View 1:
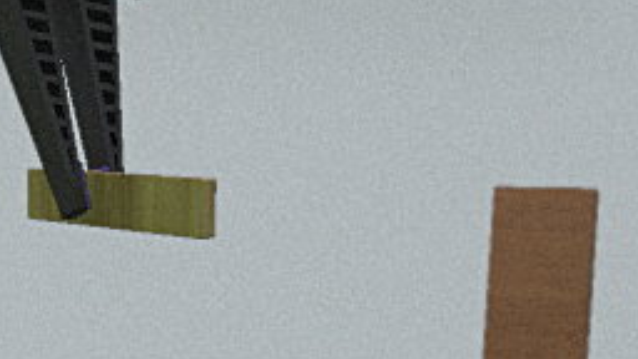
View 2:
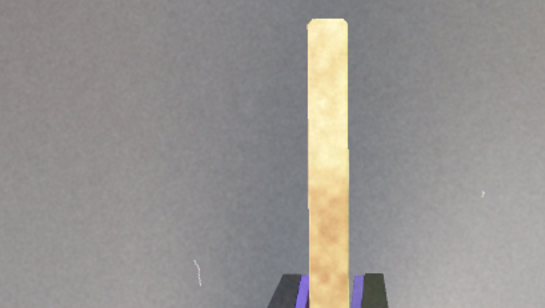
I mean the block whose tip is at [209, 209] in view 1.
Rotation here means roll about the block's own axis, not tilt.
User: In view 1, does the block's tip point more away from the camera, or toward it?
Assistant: Toward
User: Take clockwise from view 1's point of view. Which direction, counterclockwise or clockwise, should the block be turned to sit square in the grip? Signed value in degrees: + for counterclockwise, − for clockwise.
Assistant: -7
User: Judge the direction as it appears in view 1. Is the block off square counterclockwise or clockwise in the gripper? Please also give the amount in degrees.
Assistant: 7° counterclockwise
